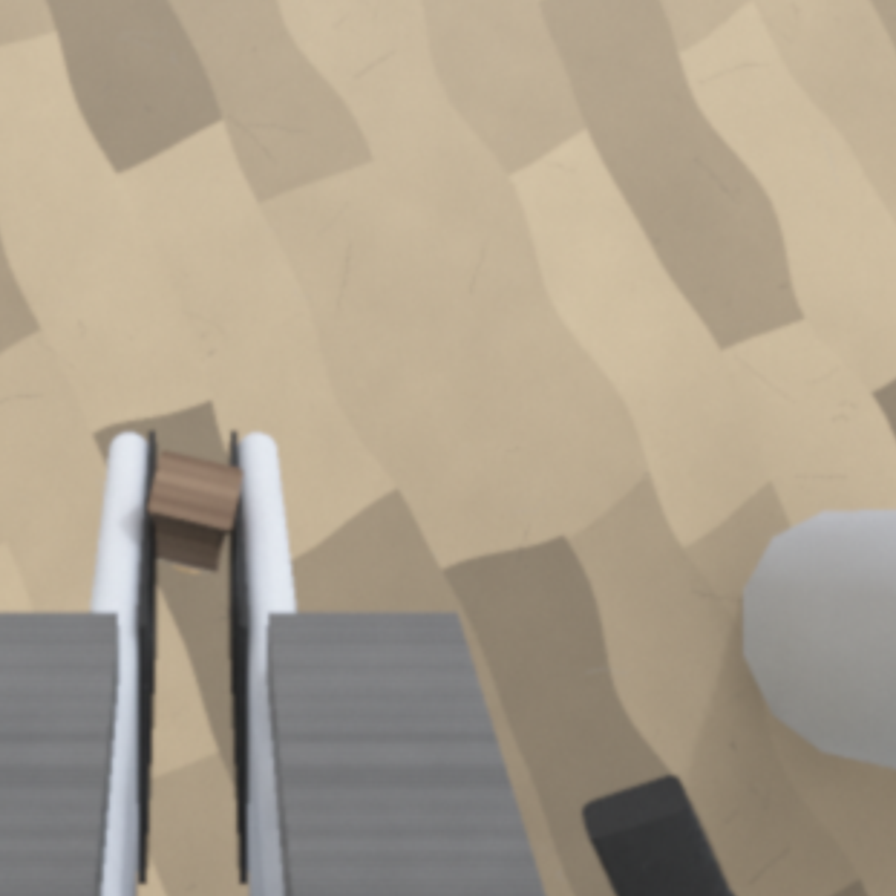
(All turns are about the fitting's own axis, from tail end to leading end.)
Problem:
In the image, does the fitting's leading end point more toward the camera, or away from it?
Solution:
Away
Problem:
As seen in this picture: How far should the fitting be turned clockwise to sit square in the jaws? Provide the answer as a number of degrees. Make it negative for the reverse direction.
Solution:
-13
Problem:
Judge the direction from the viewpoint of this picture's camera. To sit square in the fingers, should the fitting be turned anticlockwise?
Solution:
Yes
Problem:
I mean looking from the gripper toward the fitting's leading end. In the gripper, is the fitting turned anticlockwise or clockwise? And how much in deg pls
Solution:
13 degrees clockwise
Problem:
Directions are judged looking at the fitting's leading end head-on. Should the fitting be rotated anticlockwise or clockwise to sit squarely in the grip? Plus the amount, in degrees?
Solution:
13 degrees clockwise
